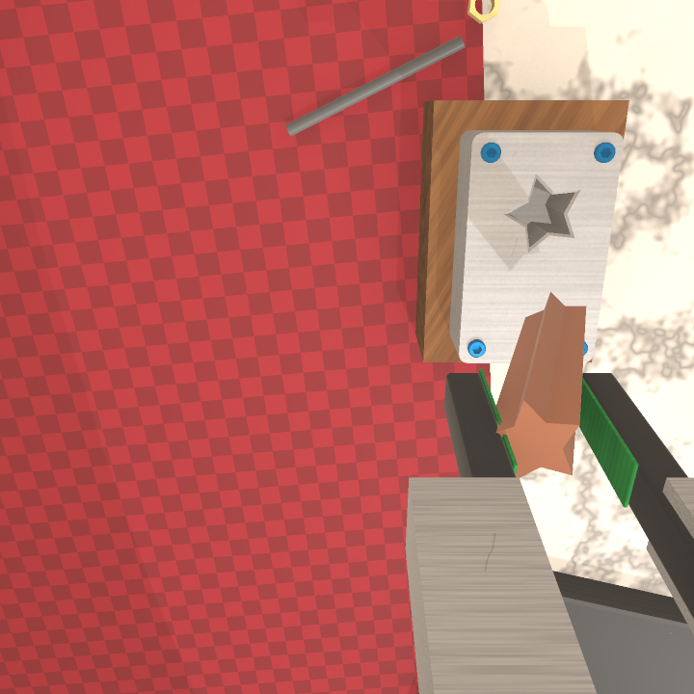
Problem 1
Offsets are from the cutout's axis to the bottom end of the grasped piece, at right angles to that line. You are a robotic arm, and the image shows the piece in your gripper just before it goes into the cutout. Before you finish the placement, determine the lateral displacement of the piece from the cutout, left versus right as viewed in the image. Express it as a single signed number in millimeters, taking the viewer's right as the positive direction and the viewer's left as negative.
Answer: -0.7 mm

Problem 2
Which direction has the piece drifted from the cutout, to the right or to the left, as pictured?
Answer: It has drifted to the left.

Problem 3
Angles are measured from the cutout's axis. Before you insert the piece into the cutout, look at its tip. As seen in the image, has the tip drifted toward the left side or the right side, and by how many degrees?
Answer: The right side, 20 degrees

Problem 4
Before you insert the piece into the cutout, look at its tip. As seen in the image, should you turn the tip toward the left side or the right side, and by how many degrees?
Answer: The left side, 20 degrees

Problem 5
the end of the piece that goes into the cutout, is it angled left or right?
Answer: right

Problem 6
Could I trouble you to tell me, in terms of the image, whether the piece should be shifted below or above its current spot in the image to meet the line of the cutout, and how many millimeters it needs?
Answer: Above, 25.7 mm

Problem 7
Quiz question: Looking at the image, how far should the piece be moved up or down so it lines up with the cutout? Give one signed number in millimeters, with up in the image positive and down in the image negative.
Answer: +25.7 mm
